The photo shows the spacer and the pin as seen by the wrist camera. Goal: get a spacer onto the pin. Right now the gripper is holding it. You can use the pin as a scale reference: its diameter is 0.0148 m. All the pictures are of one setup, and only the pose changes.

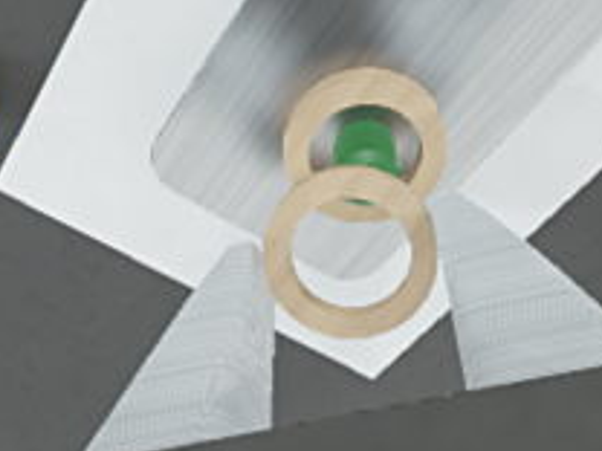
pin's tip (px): (368, 184)
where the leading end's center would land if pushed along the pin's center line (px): (349, 226)

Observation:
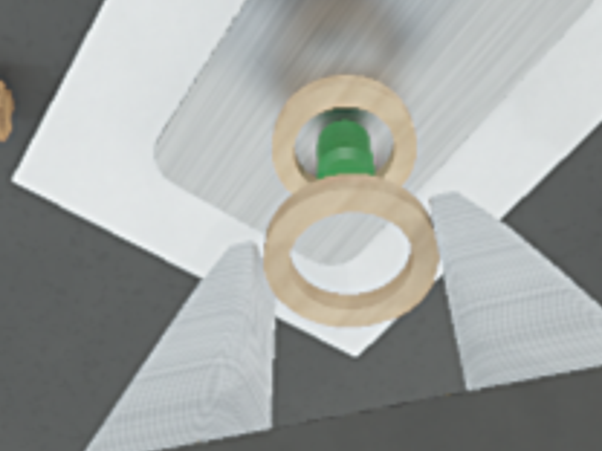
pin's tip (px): (345, 177)
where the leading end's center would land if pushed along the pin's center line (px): (345, 177)

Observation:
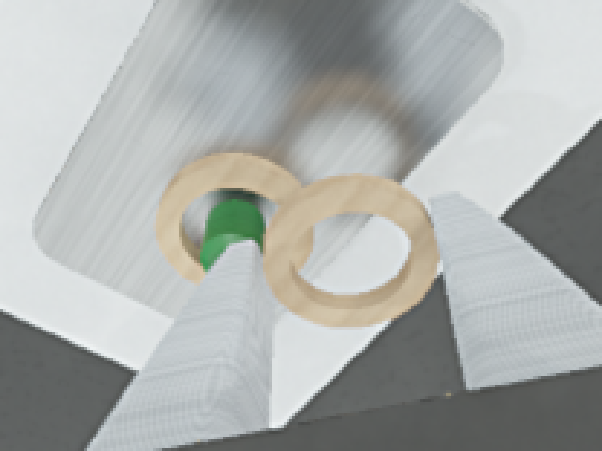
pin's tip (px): (231, 265)
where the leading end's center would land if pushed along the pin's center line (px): (349, 245)

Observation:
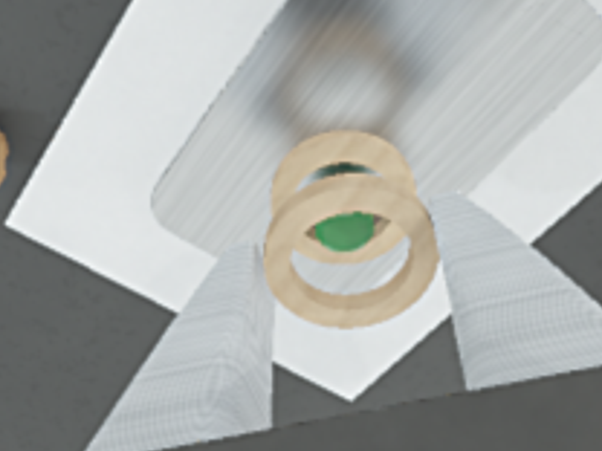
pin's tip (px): (344, 234)
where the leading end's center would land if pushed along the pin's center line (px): (347, 203)

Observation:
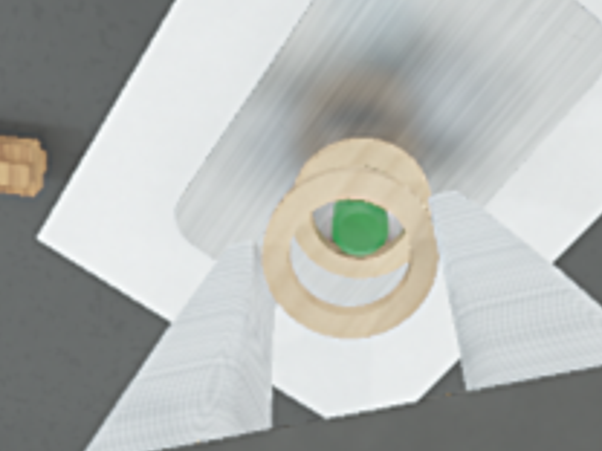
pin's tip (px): (360, 232)
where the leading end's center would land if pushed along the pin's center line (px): (351, 210)

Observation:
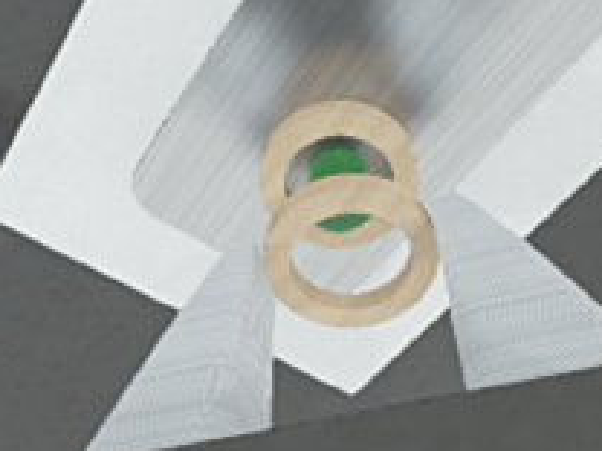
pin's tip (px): (340, 213)
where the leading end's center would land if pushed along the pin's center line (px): (348, 224)

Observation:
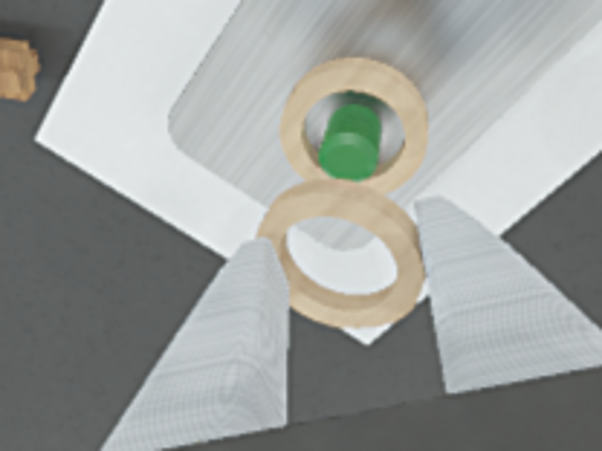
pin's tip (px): (347, 163)
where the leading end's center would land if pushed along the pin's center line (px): (357, 179)

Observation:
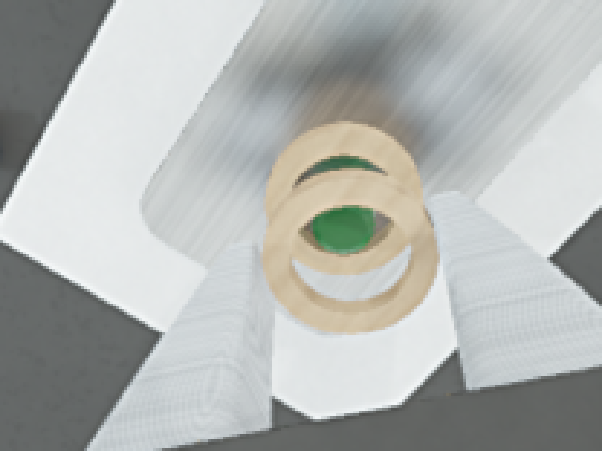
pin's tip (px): (343, 229)
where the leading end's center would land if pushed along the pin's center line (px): (350, 235)
